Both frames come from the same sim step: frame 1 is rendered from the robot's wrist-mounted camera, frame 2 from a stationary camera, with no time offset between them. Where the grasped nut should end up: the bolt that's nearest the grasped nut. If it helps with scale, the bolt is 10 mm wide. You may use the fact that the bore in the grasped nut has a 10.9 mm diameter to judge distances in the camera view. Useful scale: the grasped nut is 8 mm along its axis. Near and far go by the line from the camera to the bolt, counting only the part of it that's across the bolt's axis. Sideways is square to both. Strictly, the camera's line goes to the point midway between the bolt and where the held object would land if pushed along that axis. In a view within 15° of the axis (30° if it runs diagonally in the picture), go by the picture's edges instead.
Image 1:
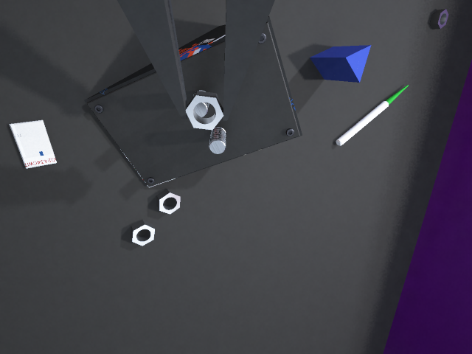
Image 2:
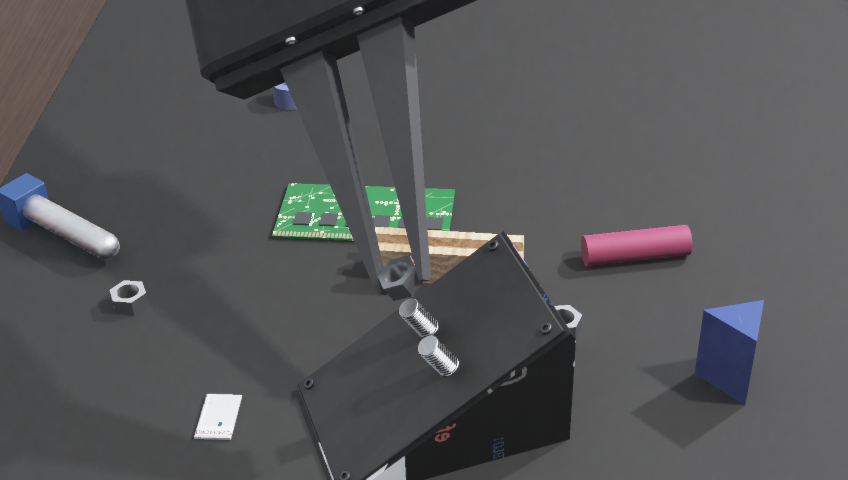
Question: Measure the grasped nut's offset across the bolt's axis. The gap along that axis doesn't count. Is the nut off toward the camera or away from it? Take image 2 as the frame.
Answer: away

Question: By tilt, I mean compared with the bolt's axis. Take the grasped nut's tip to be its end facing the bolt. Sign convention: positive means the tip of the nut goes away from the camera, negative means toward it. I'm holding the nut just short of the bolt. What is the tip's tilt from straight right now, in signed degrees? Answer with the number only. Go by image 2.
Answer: -3

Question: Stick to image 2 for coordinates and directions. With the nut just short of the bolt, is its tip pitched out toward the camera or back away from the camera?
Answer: Out toward the camera

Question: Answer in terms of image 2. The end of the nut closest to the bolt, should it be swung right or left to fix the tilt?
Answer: It should be swung right.

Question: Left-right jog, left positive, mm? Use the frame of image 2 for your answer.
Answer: 6.5 mm
